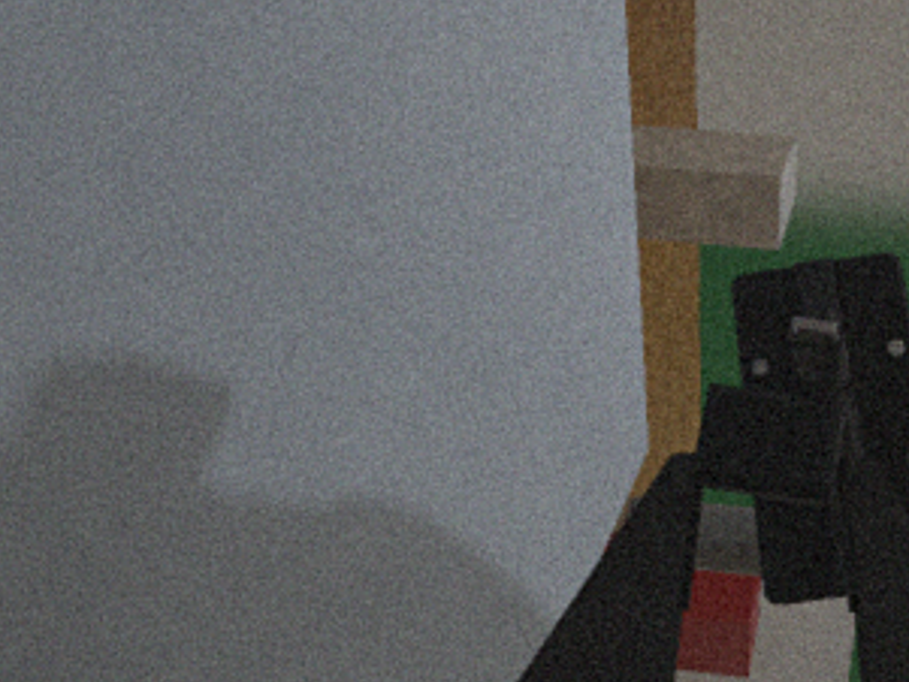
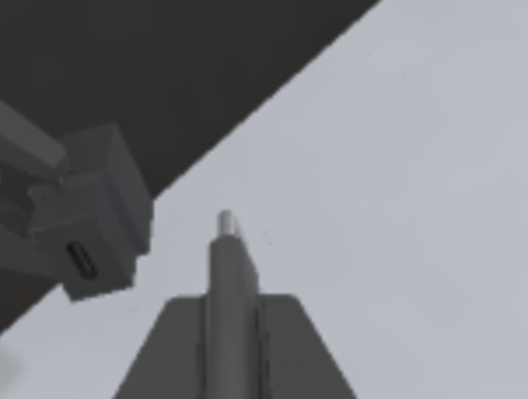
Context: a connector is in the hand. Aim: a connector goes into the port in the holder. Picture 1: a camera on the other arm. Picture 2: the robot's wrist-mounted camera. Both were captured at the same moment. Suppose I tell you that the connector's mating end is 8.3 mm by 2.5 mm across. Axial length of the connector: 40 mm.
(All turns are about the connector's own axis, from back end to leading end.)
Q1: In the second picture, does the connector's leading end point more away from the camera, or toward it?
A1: away
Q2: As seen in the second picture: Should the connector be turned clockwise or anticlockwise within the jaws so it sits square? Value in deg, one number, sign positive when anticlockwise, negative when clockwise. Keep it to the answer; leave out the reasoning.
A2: -19
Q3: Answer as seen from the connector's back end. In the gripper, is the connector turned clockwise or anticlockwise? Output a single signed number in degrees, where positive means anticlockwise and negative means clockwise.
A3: 19
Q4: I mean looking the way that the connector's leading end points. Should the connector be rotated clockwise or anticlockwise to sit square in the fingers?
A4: clockwise
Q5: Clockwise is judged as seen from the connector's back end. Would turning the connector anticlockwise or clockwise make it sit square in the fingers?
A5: clockwise
